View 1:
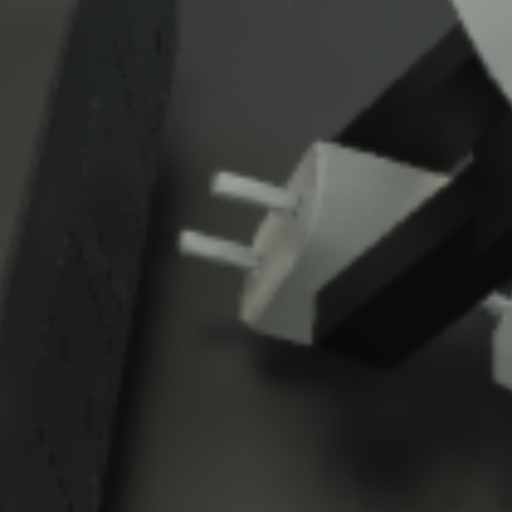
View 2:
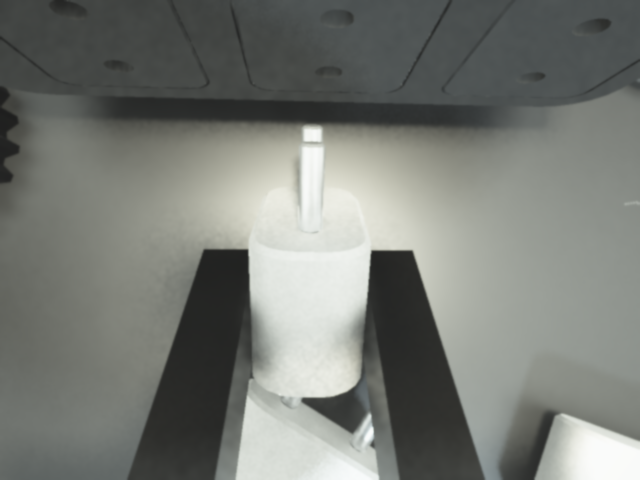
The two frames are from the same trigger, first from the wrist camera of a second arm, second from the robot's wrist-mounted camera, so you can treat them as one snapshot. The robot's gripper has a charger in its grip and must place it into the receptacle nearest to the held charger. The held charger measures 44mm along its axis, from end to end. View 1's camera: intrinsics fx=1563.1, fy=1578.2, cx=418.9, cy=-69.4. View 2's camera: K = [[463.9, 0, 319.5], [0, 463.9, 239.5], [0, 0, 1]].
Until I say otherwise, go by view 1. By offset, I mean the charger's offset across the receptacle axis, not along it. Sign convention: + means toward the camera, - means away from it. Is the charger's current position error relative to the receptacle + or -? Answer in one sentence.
The error is -.
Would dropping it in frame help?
No
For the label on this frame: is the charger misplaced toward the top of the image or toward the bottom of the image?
Bottom
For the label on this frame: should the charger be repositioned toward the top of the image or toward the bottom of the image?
Top
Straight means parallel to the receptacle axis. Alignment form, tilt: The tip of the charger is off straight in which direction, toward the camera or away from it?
The tip is off straight by 21° toward the camera.
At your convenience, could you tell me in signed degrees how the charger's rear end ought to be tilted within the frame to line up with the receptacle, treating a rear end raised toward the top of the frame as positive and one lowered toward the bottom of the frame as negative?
+16°
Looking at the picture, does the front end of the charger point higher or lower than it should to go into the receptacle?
higher
